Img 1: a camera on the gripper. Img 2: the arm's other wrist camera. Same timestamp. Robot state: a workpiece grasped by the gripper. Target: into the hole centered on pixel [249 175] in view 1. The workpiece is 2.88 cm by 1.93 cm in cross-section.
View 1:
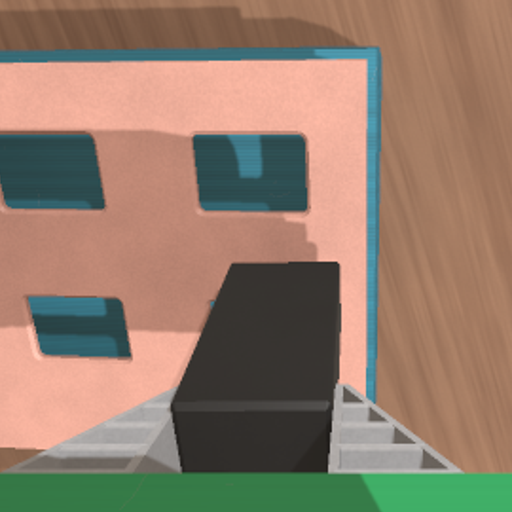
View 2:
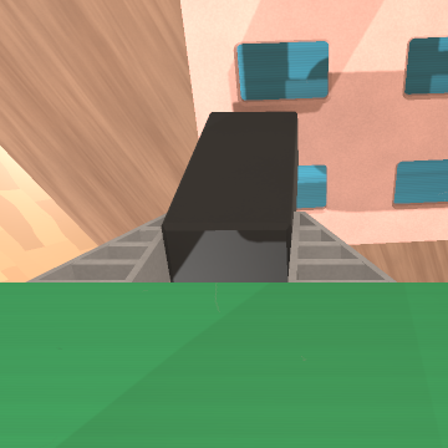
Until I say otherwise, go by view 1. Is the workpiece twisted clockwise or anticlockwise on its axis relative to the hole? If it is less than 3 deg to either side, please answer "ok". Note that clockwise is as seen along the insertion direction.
ok
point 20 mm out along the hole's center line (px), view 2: (289, 223)
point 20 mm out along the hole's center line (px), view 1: (230, 194)
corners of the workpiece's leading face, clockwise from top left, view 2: (213, 114), (294, 113), (295, 159), (218, 159)
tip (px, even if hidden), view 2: (255, 137)
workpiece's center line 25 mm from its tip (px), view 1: (277, 339)
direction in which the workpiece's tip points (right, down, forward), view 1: [0.02, -0.47, 0.88]
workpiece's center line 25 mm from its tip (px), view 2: (247, 174)
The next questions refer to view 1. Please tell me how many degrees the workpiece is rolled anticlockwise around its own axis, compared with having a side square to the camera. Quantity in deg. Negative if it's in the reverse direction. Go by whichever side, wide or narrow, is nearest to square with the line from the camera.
14
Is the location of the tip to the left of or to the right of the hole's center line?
right
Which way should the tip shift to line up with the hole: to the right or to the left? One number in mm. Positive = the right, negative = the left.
-11
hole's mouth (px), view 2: (287, 190)
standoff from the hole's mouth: 10 mm
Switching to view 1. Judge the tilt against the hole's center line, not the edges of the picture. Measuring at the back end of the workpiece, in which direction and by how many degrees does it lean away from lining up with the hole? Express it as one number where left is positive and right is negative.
-4°
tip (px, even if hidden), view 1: (287, 293)
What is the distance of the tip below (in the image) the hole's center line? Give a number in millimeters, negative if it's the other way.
29
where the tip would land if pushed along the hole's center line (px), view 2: (255, 123)
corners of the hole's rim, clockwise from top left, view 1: (189, 135), (304, 135), (307, 214), (197, 213)
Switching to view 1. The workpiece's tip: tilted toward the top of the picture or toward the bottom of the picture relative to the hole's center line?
up
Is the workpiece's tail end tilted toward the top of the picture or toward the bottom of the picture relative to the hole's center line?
down
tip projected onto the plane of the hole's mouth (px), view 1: (293, 279)
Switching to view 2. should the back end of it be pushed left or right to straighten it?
right
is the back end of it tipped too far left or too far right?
left
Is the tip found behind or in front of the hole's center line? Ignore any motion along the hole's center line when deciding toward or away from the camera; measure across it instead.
in front
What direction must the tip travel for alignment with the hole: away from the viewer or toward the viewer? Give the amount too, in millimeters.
29 mm away
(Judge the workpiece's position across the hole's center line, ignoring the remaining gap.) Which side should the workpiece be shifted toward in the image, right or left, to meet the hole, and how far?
Right, 11 mm
